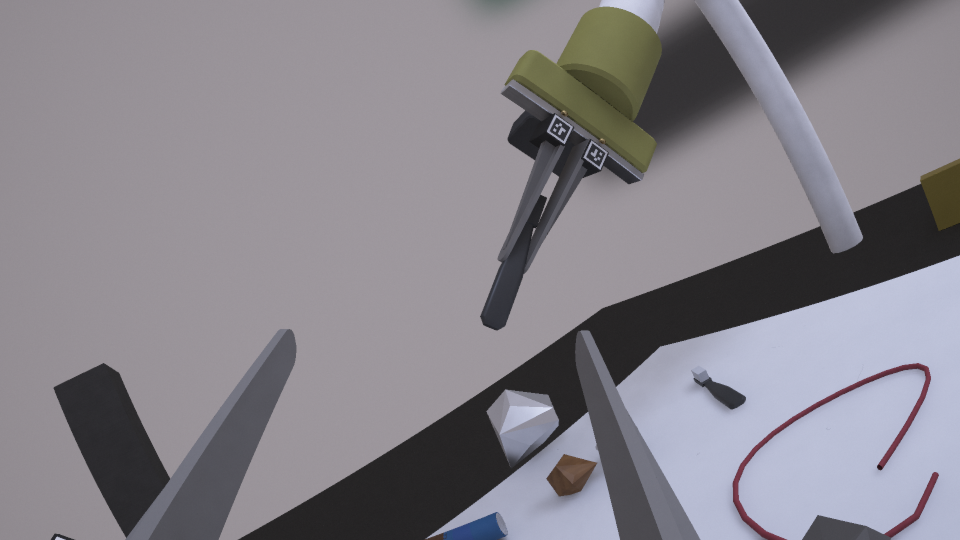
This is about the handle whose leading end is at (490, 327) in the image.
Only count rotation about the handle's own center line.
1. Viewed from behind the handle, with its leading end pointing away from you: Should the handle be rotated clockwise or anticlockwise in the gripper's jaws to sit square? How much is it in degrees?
anticlockwise, 17°
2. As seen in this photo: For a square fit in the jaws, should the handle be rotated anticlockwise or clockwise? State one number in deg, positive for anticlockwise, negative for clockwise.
-17
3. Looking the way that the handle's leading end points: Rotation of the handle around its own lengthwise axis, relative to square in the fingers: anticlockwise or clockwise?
clockwise
